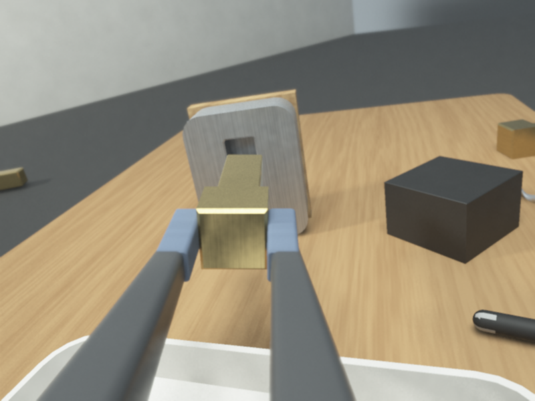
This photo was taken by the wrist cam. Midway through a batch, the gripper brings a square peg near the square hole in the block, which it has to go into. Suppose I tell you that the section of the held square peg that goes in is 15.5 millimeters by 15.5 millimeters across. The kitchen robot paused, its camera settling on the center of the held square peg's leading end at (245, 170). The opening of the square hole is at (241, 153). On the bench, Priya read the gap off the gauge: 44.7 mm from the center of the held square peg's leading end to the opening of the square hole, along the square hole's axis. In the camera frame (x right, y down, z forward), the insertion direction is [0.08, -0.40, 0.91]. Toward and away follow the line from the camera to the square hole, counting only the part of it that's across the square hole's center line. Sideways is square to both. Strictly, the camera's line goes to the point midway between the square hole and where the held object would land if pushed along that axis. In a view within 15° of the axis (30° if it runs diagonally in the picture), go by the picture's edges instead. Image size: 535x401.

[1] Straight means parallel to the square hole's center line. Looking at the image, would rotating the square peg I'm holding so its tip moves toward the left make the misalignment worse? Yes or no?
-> Yes
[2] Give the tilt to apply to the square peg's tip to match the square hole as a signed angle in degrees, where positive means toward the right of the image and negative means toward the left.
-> +4°
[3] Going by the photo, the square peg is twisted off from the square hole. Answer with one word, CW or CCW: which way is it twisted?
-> CW
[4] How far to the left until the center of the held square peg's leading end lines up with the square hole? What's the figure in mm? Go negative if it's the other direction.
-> 5
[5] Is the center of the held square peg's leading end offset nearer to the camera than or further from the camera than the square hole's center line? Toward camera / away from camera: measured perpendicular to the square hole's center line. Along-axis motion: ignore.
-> nearer
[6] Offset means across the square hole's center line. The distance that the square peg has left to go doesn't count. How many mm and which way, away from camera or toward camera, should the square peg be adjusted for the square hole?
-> 9 mm away from the camera.
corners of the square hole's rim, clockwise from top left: (223, 140), (253, 136), (258, 165), (229, 169)
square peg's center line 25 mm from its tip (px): (241, 193)
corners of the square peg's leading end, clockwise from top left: (229, 156), (260, 155), (260, 184), (230, 184)
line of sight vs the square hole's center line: 20 deg
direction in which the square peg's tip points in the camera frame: [0.01, -0.41, 0.91]
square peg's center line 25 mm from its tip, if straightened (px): (236, 192)
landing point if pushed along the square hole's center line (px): (256, 142)
